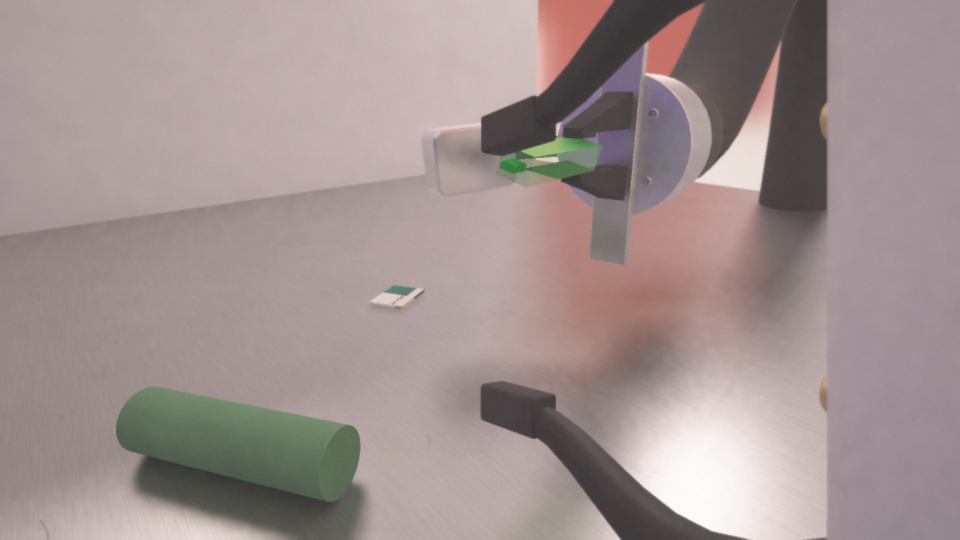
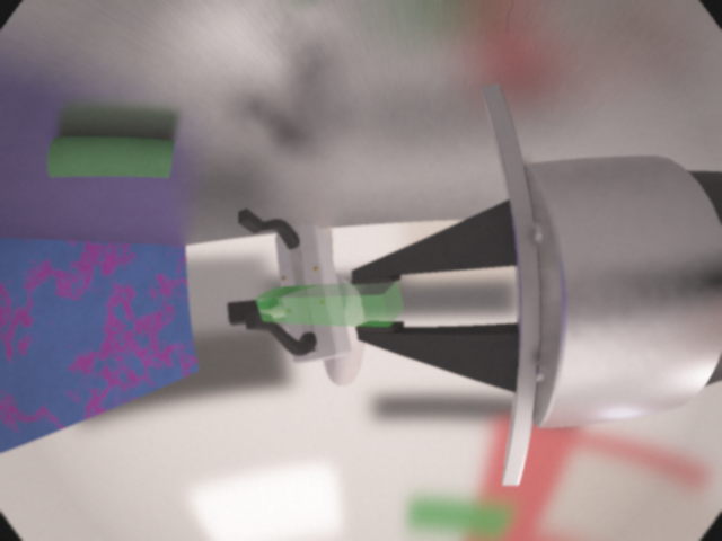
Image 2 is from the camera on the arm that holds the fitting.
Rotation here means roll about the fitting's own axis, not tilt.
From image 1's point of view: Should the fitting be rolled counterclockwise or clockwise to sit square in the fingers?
Counterclockwise
